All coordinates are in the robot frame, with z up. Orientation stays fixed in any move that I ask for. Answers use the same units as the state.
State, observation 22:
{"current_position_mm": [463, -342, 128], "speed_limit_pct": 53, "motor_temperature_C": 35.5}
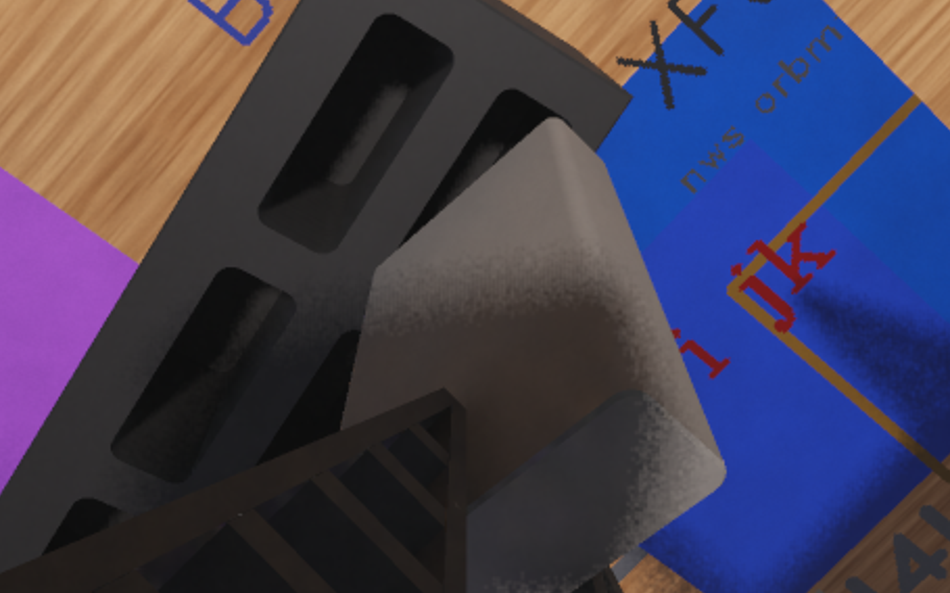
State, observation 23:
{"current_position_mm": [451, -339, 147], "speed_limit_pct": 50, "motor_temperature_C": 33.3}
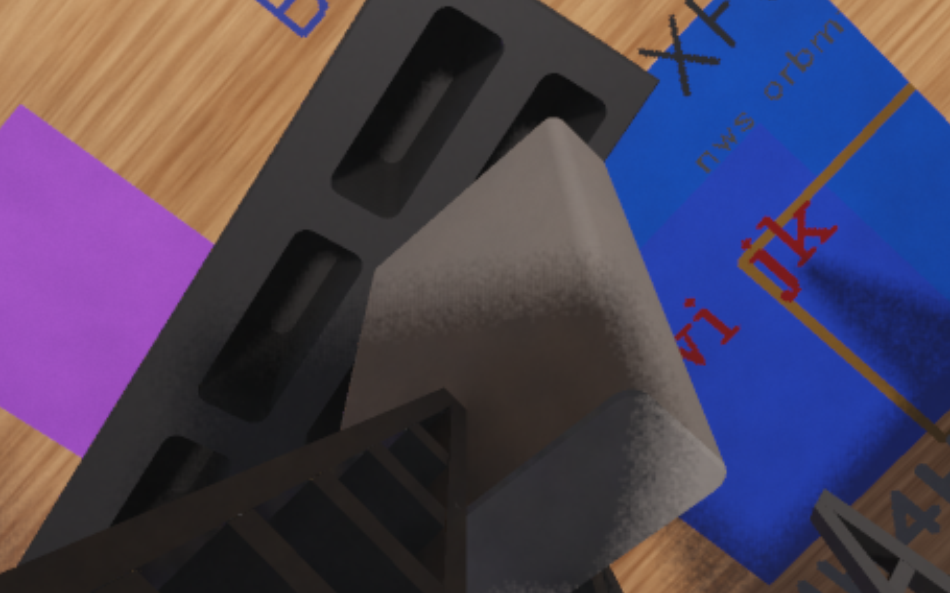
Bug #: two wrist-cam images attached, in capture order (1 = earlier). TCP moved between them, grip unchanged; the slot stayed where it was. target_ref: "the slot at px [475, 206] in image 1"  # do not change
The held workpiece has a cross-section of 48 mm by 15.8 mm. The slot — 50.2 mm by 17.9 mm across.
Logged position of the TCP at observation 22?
[463, -342, 128]
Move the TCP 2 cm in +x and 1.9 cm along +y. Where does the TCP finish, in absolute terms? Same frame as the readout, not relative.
[471, -320, 147]
